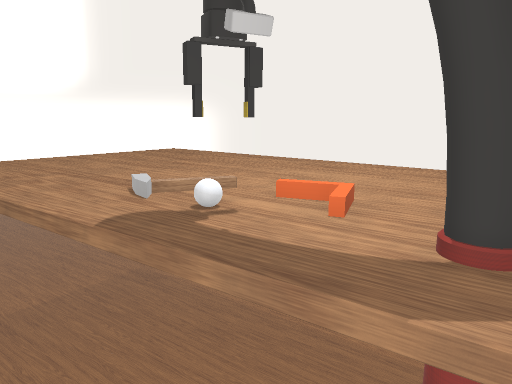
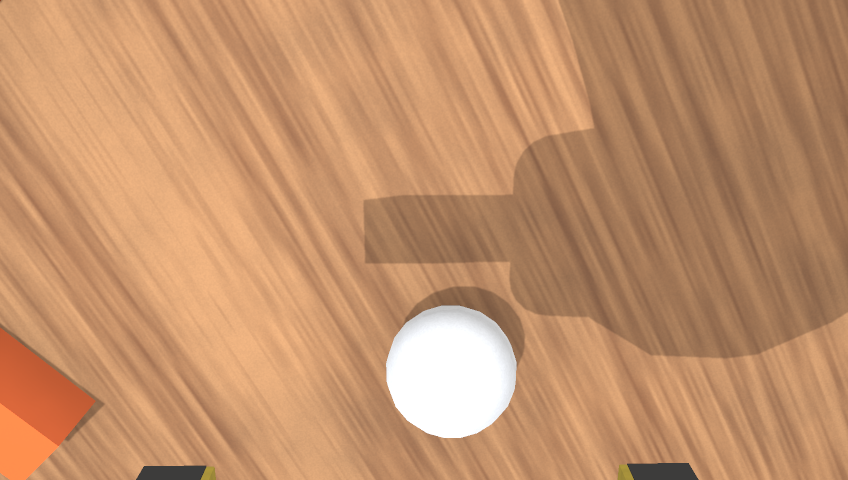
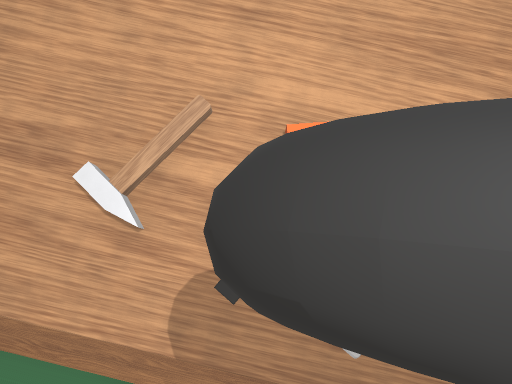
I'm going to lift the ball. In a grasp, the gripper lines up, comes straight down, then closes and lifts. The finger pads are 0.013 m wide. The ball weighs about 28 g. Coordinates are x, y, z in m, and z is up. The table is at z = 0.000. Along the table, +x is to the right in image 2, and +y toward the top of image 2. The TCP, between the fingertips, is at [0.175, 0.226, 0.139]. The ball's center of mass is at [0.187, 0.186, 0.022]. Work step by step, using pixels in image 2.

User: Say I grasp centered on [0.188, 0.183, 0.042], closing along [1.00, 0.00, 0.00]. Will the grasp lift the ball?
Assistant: Open fingertips: [352, 407] and [562, 407]
Their height above the table: 0.042 m
Way in: clear.
The fingers overlap it by 0.002 m from their tips.
They meet a corner or a slope.
That's too steep for friction to hold.
Answer: No.
